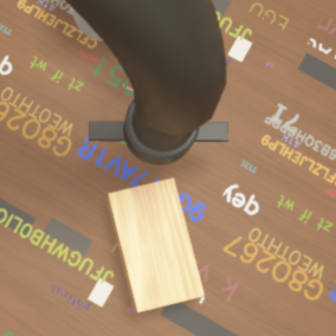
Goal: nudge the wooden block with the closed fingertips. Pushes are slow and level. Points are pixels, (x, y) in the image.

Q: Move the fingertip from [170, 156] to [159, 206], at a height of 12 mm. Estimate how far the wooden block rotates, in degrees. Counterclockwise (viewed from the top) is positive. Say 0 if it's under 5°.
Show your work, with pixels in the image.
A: In the image, it goes mostly down.
The center of mass is at [153, 245].
The push's line passes through the center of mass.
Pushing down, through the center of mass, slides it with almost no turn.
Answer: 0
